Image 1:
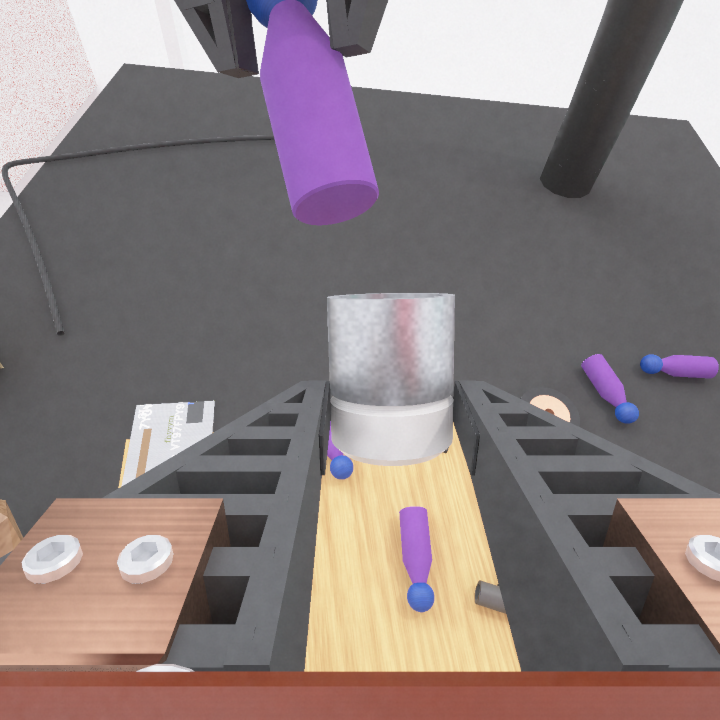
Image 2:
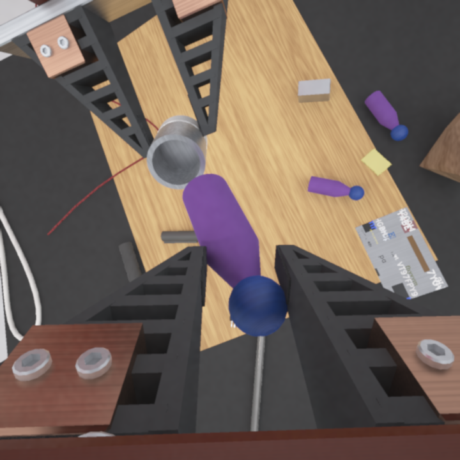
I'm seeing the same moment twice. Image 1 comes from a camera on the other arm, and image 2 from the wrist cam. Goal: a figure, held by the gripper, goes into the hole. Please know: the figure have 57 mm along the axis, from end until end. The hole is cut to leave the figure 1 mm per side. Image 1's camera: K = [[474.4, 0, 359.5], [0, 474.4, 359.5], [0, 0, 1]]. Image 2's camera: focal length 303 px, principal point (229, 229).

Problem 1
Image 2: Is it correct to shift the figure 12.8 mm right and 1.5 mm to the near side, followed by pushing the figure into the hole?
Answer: Not yet. That move goes the wrong way. Tilt the figure's back end 20° left and 7° to the near side, pivoting on its leading end. Shift the figure 12.8 mm left and 1.5 mm to the near side. Then slide it straight in.
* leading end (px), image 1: (336, 206)
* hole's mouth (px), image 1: (390, 295)
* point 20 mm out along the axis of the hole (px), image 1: (389, 183)
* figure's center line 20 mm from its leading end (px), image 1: (313, 114)
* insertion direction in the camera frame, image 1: [0.02, 0.98, 0.18]
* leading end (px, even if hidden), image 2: (205, 192)
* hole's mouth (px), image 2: (176, 163)
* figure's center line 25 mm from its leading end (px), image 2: (227, 240)
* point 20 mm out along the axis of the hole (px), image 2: (170, 185)
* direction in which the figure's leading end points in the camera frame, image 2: [-0.34, -0.69, 0.64]
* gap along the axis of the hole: 17.4 mm
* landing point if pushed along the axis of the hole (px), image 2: (206, 172)
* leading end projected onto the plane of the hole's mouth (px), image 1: (339, 294)

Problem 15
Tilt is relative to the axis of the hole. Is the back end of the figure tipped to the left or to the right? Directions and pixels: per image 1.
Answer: left

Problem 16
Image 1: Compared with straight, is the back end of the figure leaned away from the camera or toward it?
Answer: Away from the camera

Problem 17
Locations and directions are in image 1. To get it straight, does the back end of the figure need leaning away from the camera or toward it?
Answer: Toward the camera
